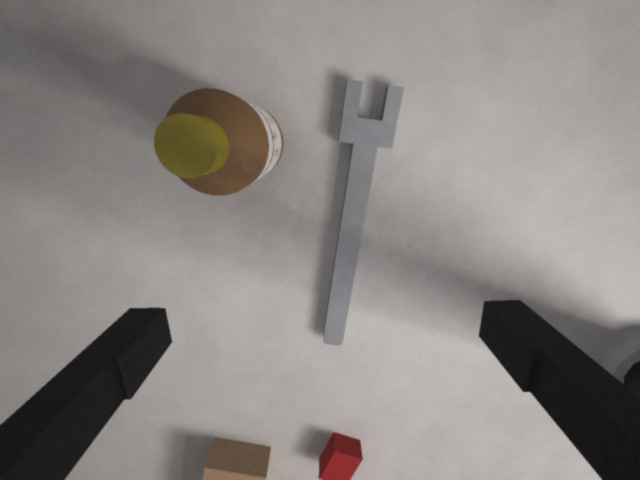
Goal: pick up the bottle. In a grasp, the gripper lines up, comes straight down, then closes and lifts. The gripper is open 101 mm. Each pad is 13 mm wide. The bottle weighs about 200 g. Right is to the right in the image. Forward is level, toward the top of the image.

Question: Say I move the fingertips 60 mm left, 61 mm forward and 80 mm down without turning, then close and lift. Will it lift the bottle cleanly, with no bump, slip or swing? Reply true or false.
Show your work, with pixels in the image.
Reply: Open fingertips: [104, 129] and [303, 124]
Their height above the table: 110 mm
Way in: clear.
The fingers overlap it by 22 mm from their tips.
Width at the pads: 27 mm
Once gripped, the pads press on it about 10° from head-on.
Weight: about 200 g
Center of mass: [231, 143], 9 mm horizontally from the middle of where it's gripped
The pads can hold that.
Answer: true

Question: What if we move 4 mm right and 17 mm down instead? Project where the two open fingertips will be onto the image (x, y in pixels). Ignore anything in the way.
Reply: [200, 298] and [468, 292]

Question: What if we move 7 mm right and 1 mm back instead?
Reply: [192, 328] and [502, 321]

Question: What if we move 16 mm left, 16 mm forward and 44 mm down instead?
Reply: [173, 237] and [401, 232]

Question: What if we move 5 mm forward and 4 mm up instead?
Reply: [161, 318] and [489, 311]
